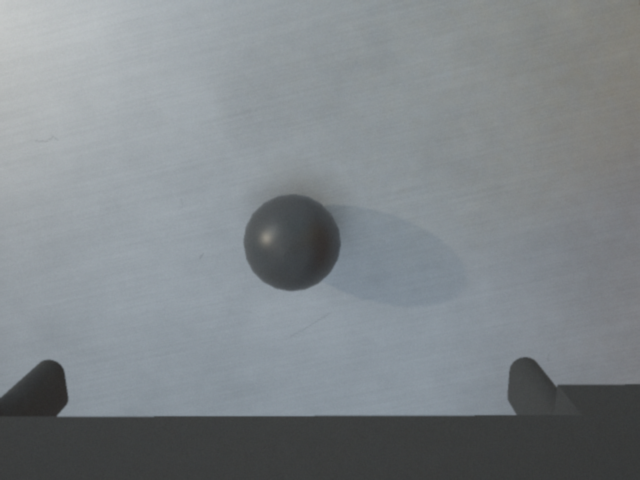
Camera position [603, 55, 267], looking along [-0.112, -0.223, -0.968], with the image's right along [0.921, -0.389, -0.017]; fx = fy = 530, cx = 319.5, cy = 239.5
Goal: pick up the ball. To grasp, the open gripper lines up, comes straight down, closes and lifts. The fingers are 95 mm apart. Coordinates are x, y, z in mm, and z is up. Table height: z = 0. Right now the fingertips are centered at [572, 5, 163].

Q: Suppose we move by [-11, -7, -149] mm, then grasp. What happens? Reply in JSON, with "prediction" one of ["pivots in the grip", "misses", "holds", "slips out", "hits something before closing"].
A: {"prediction": "holds"}

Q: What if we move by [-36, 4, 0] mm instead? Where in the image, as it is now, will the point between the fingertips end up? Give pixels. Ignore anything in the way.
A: [130, 420]

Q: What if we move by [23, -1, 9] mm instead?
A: [389, 367]

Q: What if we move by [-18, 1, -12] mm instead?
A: [219, 376]
